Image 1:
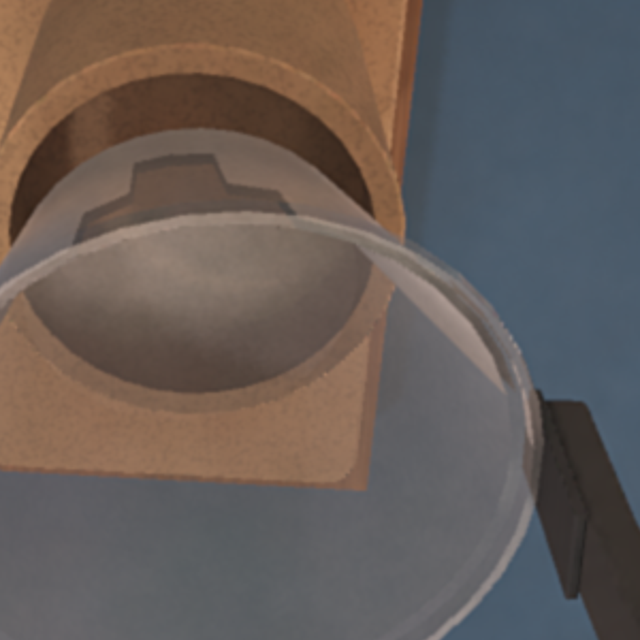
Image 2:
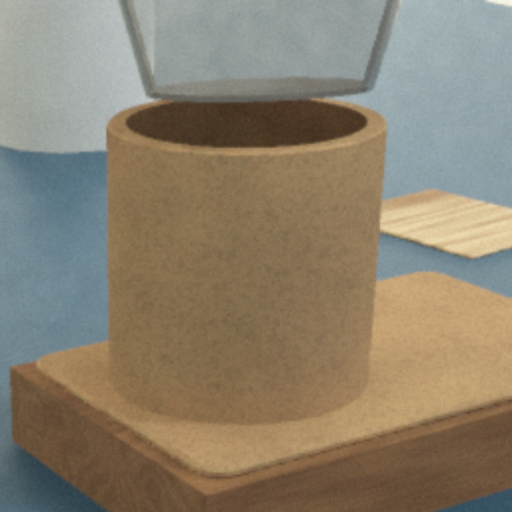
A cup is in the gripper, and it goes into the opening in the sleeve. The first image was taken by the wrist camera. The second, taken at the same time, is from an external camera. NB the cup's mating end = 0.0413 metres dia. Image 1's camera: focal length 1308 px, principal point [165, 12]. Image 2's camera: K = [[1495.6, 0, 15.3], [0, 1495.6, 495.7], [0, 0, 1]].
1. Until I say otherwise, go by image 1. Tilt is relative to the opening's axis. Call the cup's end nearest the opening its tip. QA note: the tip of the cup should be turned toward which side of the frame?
Right

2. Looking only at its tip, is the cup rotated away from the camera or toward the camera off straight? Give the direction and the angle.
Toward the camera, 3°

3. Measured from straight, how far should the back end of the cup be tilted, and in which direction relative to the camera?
3°, toward the camera

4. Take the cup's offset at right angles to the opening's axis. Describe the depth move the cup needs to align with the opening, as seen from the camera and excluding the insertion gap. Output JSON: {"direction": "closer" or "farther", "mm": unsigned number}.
{"direction": "closer", "mm": 2.7}

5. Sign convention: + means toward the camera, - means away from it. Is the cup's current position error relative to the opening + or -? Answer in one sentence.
The error is -.
